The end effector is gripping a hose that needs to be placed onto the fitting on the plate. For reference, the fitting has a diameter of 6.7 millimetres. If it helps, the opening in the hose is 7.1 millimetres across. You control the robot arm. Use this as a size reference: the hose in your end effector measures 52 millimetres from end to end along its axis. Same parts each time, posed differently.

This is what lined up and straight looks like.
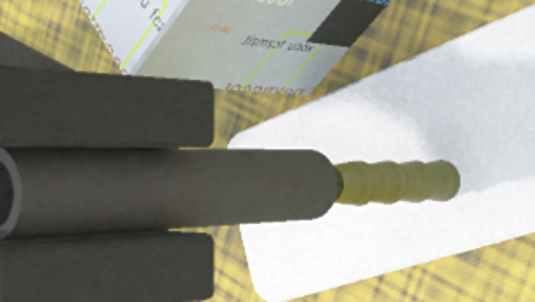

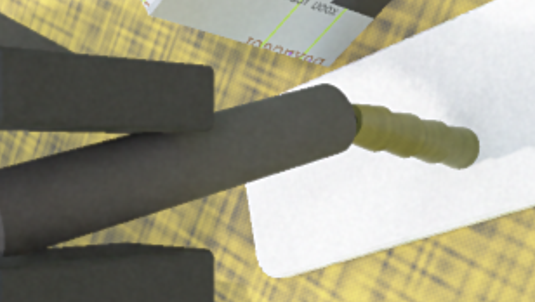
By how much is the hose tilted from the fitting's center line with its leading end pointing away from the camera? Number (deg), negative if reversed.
-4.3

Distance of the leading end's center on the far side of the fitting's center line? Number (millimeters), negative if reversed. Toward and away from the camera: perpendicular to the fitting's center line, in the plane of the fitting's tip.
-0.1

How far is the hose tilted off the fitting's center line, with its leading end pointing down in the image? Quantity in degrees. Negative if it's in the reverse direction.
-21.0

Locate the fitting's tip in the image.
(346, 121)

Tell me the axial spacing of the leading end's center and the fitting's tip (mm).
3.6 mm

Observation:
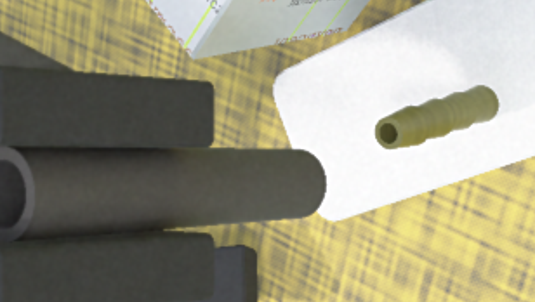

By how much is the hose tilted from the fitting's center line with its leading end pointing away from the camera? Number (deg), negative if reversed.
6.5

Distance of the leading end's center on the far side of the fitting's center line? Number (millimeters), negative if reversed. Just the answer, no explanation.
-1.6

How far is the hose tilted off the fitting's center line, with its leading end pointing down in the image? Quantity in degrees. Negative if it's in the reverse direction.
9.5

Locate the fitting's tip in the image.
(388, 133)

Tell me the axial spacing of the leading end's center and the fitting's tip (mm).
26.3 mm

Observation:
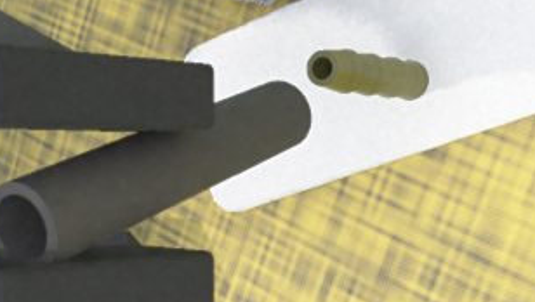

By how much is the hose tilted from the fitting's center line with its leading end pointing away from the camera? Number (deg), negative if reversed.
2.0

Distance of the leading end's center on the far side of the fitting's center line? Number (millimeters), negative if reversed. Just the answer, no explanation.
1.3

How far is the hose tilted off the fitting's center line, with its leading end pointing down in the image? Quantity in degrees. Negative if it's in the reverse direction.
-14.5

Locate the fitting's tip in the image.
(322, 68)

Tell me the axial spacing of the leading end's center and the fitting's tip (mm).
7.5 mm

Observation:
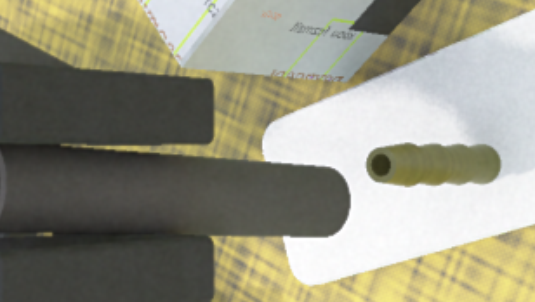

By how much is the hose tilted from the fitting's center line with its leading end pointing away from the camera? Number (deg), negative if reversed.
-5.9

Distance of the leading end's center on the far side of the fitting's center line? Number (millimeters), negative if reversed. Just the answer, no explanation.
0.3

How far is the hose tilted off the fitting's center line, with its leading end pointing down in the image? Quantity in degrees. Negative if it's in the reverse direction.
3.6

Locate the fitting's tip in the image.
(380, 165)

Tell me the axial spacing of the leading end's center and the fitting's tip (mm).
13.3 mm

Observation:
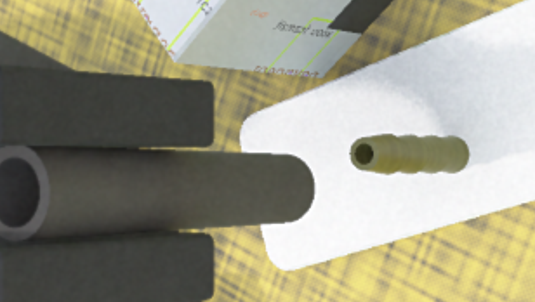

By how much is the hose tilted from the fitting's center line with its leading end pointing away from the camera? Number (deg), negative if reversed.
3.9

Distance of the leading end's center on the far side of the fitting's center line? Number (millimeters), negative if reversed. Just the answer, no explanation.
-0.3

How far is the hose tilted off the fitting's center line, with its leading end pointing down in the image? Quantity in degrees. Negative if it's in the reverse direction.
0.8

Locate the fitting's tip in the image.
(364, 154)

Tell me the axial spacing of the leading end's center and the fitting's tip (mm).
21.4 mm

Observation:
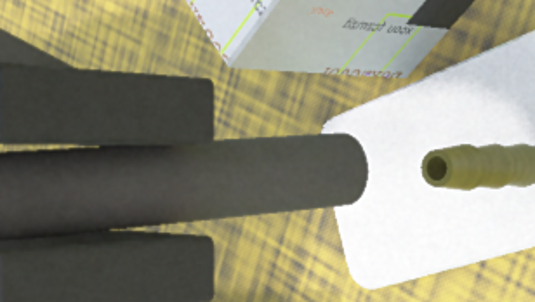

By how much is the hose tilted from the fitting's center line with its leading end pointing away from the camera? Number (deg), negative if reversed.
-9.5

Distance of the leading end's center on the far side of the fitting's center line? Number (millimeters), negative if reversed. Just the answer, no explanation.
5.1

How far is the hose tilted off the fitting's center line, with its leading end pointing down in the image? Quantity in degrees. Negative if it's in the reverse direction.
-2.0

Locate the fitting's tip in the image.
(436, 168)

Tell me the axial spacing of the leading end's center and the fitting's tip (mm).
13.2 mm

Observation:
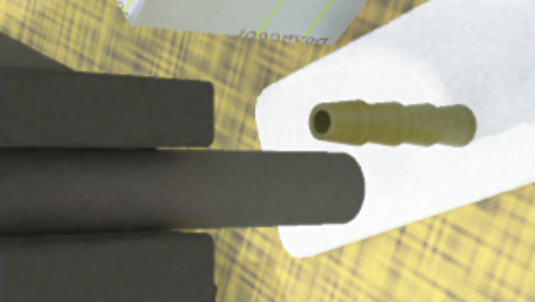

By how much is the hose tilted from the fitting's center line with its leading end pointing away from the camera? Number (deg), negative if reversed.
-4.2

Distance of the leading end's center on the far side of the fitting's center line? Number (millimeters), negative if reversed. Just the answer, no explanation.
-4.3

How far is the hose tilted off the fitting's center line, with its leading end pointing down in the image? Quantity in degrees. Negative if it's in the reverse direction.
0.5

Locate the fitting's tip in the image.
(321, 121)

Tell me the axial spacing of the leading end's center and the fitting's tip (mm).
0.5 mm
